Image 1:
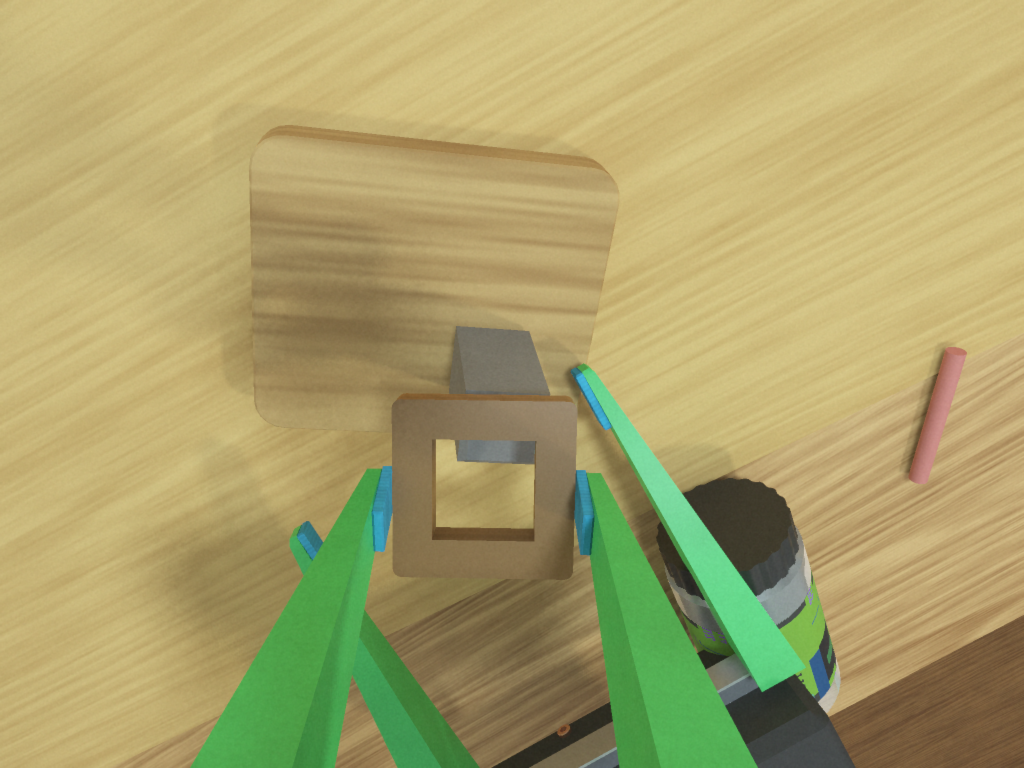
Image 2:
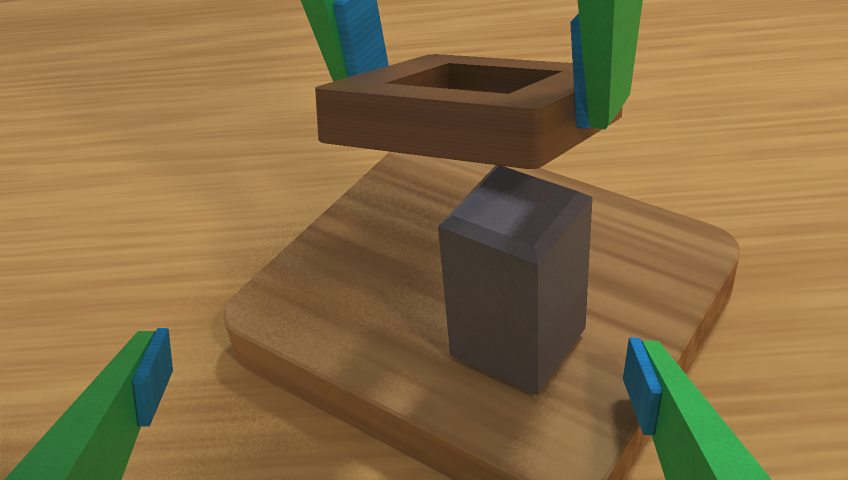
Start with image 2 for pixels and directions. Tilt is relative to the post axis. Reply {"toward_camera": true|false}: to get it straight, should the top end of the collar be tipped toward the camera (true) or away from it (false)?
{"toward_camera": true}
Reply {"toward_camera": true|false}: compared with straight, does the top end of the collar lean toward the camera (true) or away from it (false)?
{"toward_camera": false}
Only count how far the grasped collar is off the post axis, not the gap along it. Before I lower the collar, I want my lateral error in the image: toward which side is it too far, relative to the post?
The left.
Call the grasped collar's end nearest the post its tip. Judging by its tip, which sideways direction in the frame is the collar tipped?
Left
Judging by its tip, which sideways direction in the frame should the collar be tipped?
Right
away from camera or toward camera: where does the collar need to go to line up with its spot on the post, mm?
toward camera, 1 mm
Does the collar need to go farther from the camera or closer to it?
Closer to the camera, by 1 mm.
